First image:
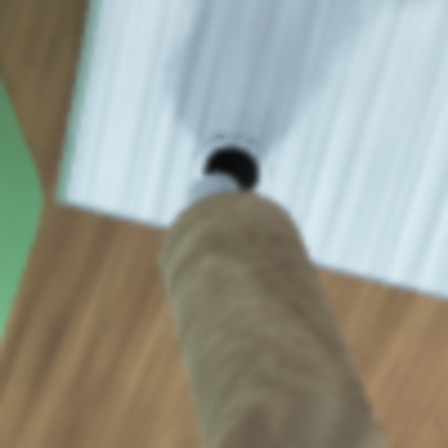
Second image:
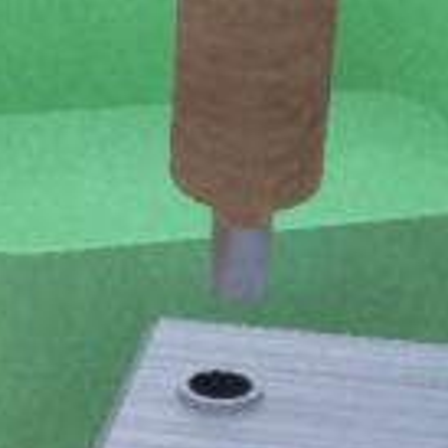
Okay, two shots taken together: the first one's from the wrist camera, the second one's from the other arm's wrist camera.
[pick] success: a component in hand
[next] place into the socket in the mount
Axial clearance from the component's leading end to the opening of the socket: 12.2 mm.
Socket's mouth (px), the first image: (231, 172)
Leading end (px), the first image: (213, 198)
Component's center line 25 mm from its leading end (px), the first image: (243, 290)
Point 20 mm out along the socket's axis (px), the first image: (223, 238)
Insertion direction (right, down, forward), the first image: [-0.08, -0.60, 0.79]
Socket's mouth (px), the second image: (220, 384)
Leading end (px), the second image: (238, 287)
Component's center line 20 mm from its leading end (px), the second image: (247, 145)
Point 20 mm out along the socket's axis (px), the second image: (227, 232)
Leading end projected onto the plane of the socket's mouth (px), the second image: (233, 378)
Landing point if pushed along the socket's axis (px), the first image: (219, 159)
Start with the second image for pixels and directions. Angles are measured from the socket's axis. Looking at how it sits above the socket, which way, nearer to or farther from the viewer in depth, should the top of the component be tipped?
Away from the viewer
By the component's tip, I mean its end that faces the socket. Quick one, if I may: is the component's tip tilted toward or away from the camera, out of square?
Away
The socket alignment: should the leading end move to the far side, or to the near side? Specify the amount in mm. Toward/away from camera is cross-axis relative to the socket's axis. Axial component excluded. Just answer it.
Near side, 2 mm
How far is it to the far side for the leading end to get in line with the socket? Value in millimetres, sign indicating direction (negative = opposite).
-2
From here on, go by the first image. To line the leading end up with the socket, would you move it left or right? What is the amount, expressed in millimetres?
Right, 2 mm
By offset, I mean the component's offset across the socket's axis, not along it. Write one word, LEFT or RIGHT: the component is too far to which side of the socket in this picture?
LEFT
